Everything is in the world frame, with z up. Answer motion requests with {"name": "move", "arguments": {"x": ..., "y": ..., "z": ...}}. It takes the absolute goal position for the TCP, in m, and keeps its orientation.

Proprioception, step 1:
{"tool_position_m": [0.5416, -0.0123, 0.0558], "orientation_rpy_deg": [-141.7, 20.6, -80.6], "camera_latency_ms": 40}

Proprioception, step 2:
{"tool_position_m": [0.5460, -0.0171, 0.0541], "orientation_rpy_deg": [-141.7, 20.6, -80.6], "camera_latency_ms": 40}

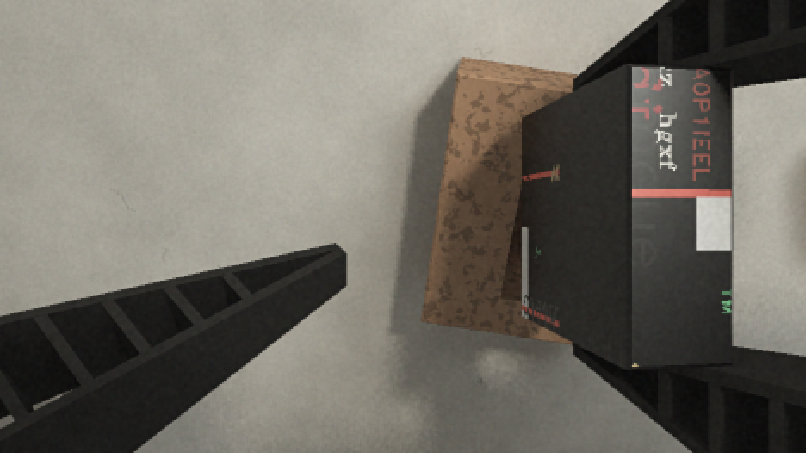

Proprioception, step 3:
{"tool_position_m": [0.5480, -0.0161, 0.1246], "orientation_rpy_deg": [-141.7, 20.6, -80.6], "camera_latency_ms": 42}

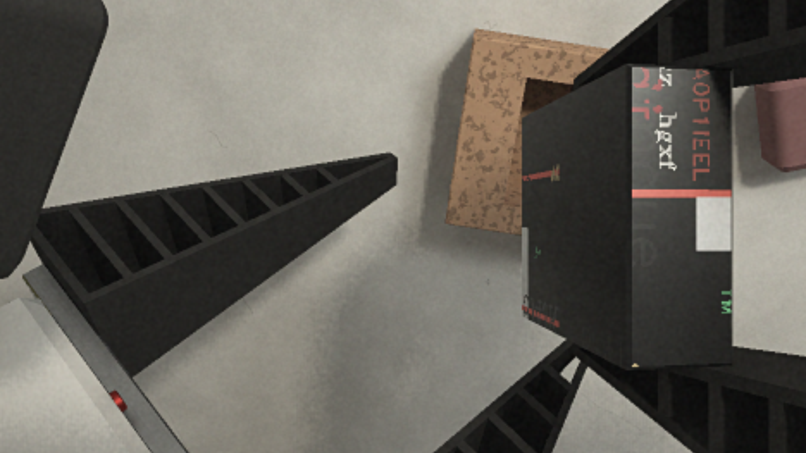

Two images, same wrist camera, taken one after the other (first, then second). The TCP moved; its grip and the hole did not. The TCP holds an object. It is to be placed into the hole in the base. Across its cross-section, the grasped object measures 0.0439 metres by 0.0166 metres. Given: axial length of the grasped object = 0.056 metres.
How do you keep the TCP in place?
{"name": "move", "arguments": {"x": 0.5480, "y": -0.0161, "z": 0.1246}}
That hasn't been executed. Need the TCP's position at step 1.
[0.5416, -0.0123, 0.0558]
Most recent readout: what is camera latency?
42 ms
